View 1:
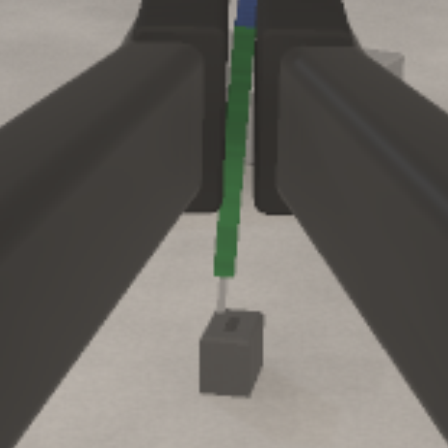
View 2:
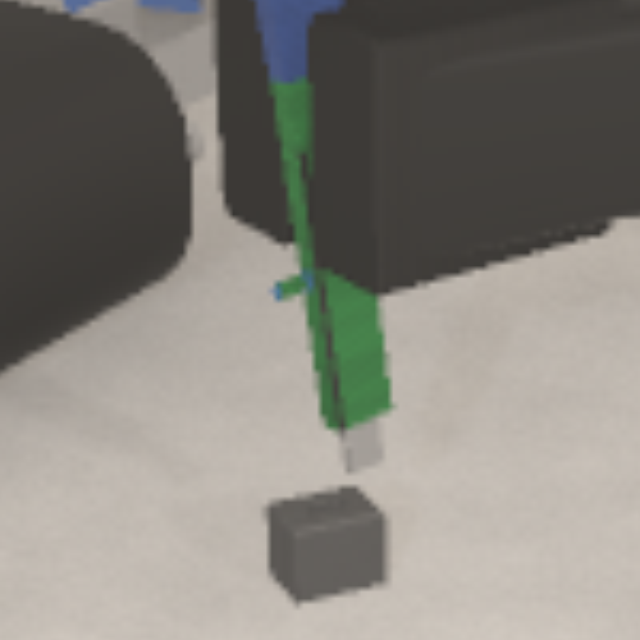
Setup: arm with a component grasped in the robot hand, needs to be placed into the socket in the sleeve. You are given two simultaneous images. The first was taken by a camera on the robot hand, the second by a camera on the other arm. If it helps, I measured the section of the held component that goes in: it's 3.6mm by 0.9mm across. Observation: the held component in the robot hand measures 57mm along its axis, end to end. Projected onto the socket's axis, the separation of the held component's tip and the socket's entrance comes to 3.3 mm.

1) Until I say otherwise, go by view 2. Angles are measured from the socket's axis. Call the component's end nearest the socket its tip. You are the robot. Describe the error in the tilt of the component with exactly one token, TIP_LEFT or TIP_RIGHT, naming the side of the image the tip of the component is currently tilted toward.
TIP_RIGHT

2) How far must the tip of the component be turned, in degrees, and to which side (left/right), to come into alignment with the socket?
7 degrees, left

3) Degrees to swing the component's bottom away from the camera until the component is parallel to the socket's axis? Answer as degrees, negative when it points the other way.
0

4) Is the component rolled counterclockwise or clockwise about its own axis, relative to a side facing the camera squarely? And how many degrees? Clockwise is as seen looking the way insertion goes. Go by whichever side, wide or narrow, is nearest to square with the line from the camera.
Hard to tell from this view: somewhere between 20 degrees counterclockwise and 91 degrees counterclockwise. I'd look again from closer, or from another side.

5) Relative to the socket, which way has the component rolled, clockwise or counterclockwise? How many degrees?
Hard to tell from this view: somewhere between 12 degrees clockwise and 20 degrees counterclockwise. A closer look or another angle would help.

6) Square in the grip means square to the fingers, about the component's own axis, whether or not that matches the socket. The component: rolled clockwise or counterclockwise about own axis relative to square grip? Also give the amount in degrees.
Can't tell exactly from this view: somewhere between 4 degrees clockwise and 28 degrees counterclockwise. A closer look or another angle would help.

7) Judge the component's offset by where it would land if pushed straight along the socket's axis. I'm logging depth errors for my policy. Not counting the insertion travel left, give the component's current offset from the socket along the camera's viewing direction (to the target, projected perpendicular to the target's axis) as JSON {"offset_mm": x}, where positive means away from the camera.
{"offset_mm": 1}

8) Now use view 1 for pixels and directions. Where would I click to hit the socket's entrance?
x=232, y=323

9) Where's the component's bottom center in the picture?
x=220, y=308

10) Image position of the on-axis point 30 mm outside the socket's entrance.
x=233, y=74

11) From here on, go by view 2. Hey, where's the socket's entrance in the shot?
x=326, y=506

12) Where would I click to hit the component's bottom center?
x=365, y=466

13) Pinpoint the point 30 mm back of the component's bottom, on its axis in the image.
x=314, y=108

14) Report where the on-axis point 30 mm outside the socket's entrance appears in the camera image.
x=320, y=154

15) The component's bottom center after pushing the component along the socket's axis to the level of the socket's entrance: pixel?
x=365, y=502

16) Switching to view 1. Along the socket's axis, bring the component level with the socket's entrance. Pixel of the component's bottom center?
x=220, y=335

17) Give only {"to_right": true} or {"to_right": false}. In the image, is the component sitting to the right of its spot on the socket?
{"to_right": false}

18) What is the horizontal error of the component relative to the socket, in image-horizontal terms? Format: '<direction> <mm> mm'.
left 1 mm
